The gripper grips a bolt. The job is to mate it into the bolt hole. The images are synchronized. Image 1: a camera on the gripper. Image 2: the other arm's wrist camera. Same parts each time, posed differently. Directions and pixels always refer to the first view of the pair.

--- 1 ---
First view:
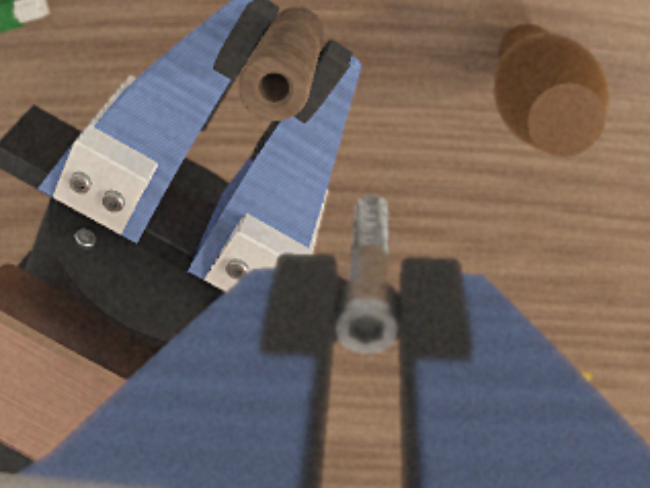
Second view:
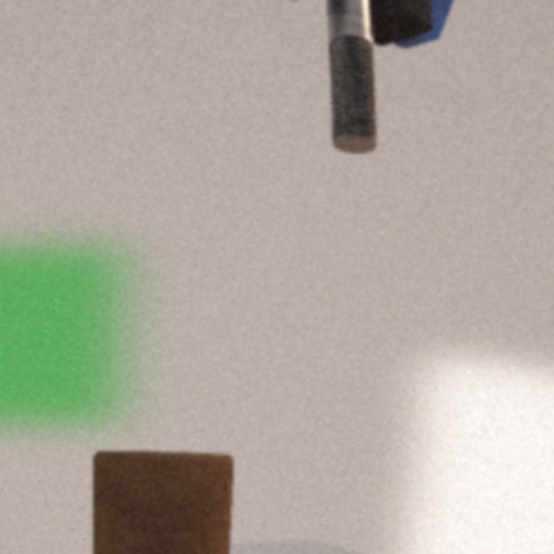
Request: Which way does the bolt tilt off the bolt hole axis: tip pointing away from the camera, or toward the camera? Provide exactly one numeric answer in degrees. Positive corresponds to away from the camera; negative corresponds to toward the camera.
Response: 0
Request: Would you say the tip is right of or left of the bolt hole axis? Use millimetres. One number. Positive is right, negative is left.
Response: 15.6
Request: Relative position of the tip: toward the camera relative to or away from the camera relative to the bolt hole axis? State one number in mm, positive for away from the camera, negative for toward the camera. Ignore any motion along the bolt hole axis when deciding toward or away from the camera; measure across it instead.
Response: 2.6
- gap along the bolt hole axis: 29.5 mm

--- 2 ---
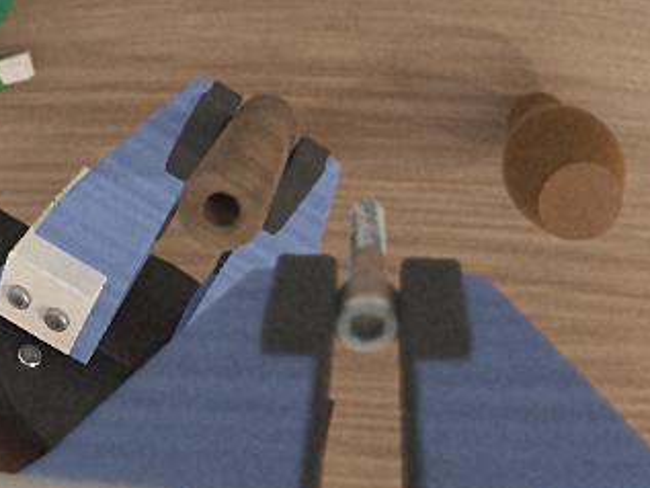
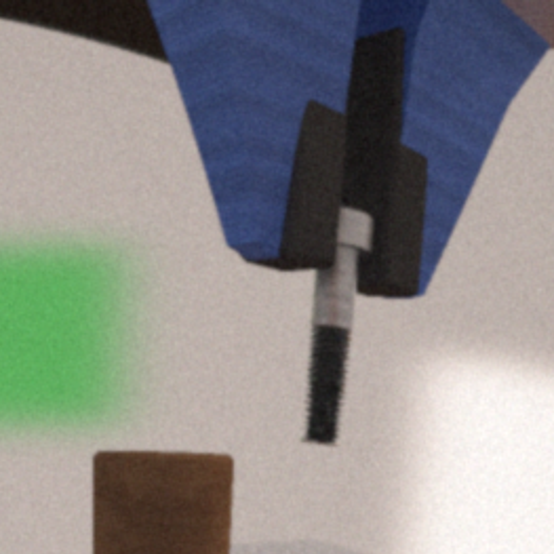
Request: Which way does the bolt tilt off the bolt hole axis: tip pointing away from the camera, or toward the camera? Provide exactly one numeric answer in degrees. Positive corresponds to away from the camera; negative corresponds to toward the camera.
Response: -2
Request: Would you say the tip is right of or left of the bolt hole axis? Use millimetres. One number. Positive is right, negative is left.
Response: 17.1
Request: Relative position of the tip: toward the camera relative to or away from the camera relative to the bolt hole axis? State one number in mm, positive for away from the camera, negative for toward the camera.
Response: -5.9
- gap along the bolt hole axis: 1.5 mm

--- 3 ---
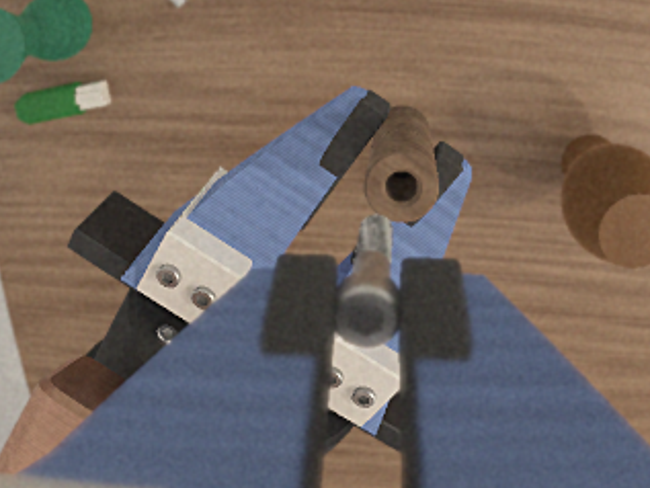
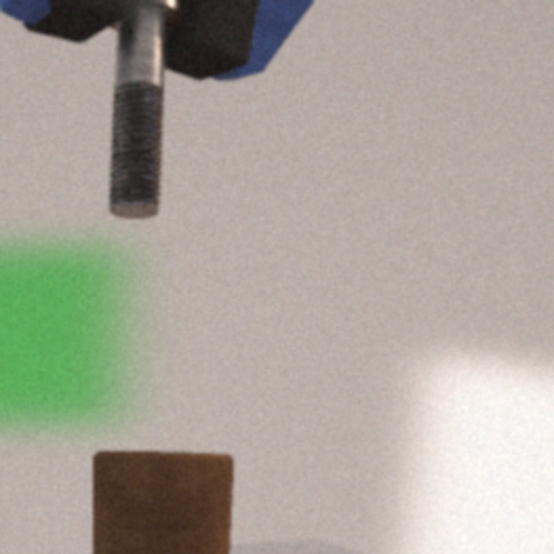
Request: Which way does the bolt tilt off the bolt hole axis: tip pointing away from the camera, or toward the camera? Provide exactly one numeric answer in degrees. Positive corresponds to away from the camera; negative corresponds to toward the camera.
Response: 0
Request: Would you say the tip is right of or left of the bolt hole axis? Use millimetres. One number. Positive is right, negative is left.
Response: -2.9
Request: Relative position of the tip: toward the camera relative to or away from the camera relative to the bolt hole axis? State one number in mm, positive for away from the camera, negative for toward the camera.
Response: -0.5
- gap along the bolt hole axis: 19.5 mm

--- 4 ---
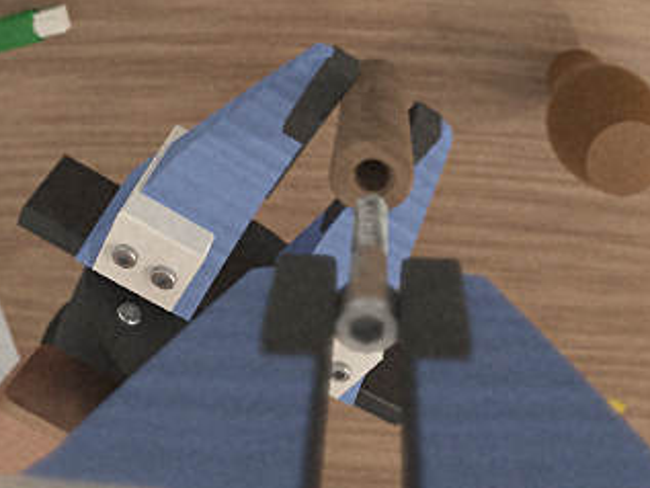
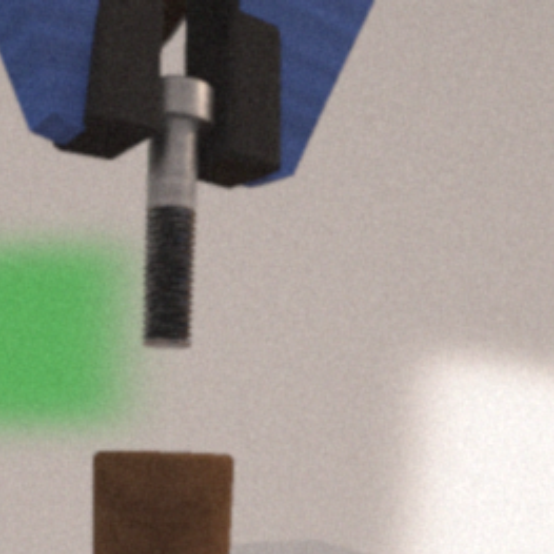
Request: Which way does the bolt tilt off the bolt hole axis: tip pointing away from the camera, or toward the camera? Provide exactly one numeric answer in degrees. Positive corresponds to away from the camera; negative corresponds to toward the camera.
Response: 0
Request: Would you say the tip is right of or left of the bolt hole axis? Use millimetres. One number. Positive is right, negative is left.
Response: 0.0
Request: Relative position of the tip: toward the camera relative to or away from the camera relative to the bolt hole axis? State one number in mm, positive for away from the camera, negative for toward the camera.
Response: 0.0
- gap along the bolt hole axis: 8.6 mm

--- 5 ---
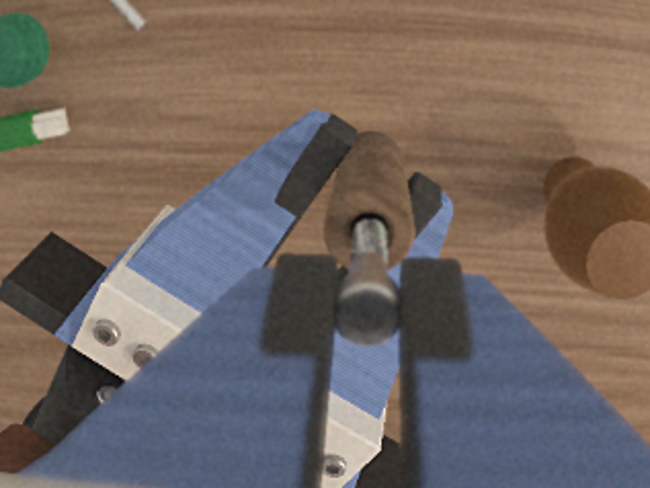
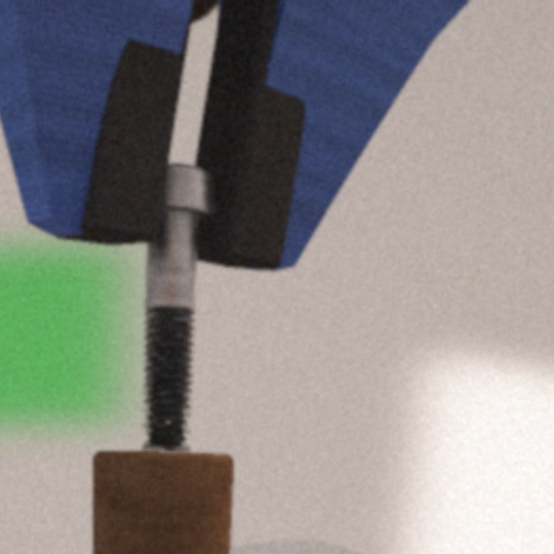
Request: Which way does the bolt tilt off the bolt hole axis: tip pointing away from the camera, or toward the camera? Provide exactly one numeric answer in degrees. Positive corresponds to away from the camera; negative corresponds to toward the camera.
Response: 0
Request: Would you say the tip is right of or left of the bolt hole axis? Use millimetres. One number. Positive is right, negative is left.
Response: 0.1
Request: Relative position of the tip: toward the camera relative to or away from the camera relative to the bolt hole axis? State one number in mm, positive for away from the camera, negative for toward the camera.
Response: 0.1
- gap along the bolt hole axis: 0.2 mm

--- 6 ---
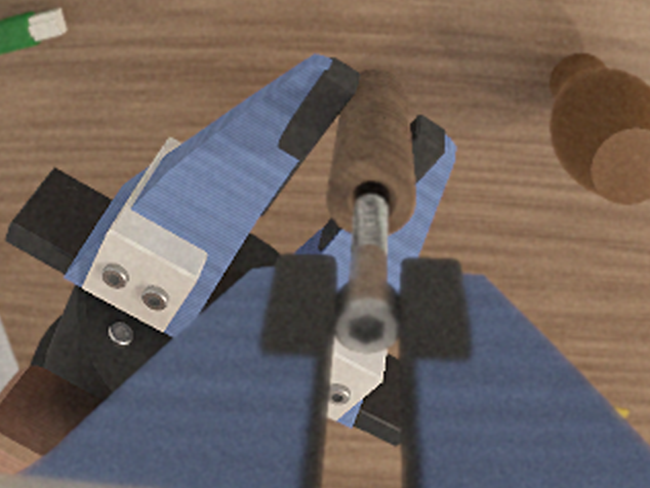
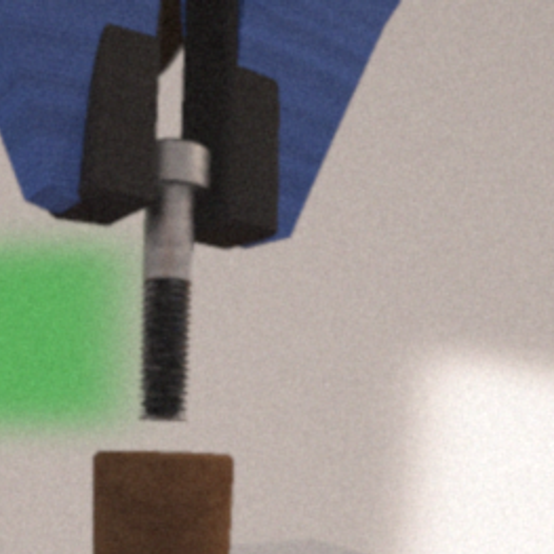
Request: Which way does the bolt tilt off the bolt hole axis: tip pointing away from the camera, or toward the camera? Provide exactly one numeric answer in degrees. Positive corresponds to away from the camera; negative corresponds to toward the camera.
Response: 0
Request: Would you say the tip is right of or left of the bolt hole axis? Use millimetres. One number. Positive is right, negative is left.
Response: 0.0
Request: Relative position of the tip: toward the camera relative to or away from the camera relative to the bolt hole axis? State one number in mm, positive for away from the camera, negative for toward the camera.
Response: -0.2
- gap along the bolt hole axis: 2.5 mm
